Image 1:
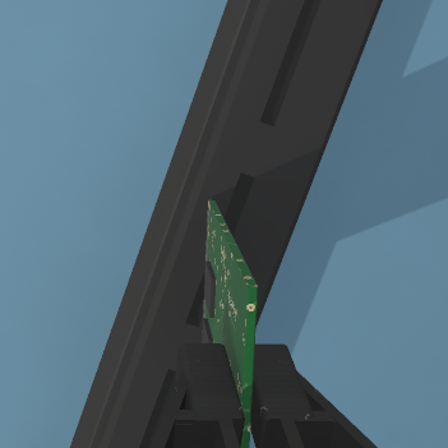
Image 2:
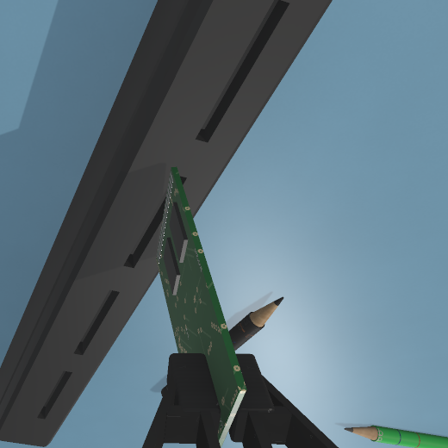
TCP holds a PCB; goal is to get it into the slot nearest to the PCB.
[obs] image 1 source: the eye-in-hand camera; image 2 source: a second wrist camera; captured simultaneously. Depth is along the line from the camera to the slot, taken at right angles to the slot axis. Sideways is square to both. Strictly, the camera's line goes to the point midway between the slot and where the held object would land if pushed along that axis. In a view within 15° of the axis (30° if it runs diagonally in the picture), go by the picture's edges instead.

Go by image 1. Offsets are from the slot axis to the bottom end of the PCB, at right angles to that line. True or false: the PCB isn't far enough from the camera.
False
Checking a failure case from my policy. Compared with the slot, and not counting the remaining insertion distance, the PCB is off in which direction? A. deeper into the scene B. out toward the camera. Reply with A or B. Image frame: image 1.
A
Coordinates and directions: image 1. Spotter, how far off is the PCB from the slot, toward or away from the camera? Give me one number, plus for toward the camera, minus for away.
-3.3 mm
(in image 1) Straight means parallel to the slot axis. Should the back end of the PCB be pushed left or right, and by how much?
Right, 4°
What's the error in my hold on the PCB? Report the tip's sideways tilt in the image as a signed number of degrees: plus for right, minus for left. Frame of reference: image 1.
4°
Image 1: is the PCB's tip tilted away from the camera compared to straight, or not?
yes
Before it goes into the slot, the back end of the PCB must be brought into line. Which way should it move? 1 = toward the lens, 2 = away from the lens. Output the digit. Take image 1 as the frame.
2
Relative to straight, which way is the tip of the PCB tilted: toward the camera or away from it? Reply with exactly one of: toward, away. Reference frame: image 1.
away
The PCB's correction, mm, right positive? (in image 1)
5.7 mm
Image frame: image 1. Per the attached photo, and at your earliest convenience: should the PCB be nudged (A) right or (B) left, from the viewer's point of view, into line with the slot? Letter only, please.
A
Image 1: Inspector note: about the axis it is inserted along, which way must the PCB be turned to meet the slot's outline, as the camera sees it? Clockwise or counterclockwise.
clockwise
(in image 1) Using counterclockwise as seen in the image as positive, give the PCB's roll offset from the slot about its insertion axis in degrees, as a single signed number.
17
